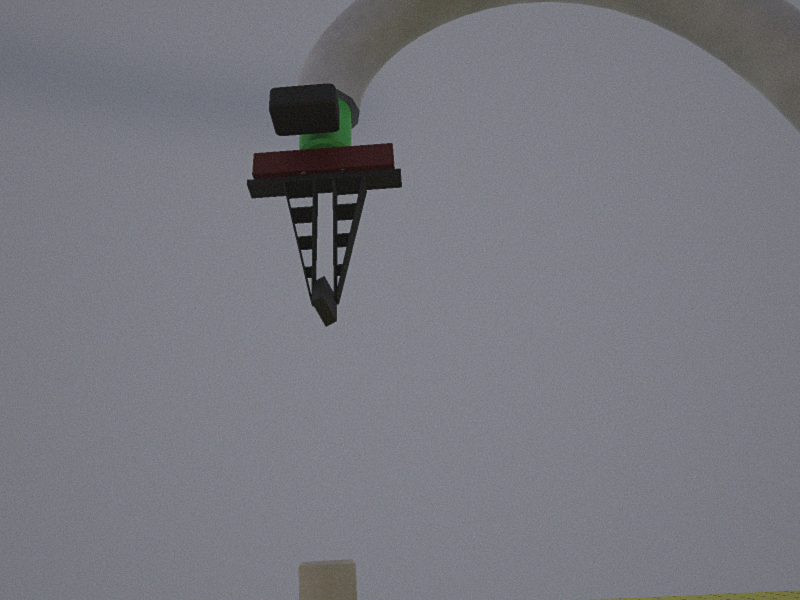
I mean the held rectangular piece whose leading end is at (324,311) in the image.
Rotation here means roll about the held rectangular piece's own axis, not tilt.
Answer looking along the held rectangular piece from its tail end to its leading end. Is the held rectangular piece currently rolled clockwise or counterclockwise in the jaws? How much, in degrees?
Clockwise, 23°
